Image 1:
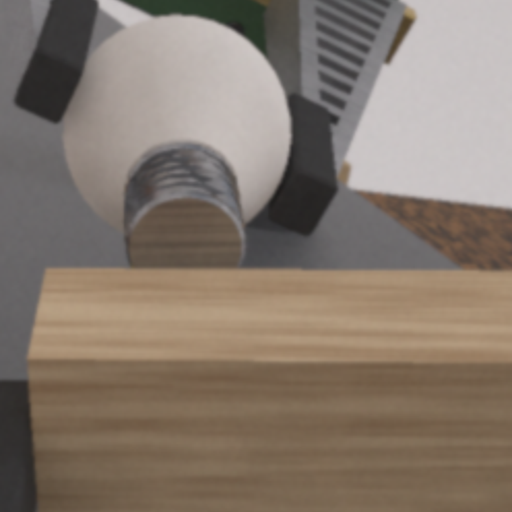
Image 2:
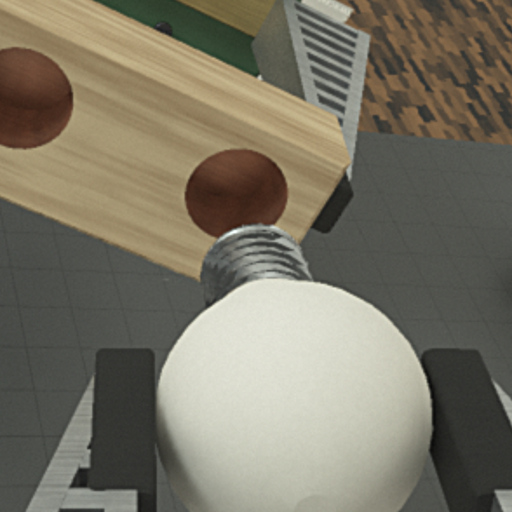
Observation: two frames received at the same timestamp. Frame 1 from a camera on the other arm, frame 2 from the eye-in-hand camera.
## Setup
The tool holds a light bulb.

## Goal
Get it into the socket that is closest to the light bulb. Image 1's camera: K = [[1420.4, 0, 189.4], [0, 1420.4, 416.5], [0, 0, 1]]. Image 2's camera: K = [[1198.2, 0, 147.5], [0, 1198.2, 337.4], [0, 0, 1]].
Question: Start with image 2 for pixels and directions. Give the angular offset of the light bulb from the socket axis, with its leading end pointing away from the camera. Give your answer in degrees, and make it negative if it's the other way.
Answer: -0.6
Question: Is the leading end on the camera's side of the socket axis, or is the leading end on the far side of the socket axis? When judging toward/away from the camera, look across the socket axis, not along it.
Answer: camera's side
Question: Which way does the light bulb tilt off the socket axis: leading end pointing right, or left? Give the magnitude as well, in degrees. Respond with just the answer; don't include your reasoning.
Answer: 3.2 degrees left
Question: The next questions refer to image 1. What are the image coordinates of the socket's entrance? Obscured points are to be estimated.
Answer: (180, 369)
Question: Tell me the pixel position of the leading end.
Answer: (185, 248)
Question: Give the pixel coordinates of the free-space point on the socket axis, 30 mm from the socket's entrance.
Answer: (184, 255)
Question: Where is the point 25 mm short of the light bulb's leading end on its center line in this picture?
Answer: (179, 169)
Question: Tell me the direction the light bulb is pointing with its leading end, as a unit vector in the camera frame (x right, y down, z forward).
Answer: [0.04, 0.57, -0.82]
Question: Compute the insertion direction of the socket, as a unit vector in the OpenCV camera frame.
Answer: [-0.01, 0.55, -0.83]
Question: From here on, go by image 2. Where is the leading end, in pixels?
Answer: (252, 268)
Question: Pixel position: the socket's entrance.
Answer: (236, 195)
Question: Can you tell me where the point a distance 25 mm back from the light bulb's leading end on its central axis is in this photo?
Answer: (276, 360)
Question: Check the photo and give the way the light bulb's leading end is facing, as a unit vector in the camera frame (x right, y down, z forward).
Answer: [-0.06, -0.56, 0.83]
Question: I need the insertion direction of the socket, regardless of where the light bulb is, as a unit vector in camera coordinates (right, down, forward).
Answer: [0.00, -0.56, 0.83]
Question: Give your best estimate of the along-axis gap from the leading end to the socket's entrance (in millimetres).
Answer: 28.2
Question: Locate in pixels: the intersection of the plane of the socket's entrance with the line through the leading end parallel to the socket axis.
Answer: (240, 186)
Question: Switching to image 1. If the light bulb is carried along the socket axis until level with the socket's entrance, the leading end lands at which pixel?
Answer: (182, 355)
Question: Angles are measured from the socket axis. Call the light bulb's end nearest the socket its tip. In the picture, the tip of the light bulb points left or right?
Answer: right
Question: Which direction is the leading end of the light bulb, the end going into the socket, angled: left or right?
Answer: right
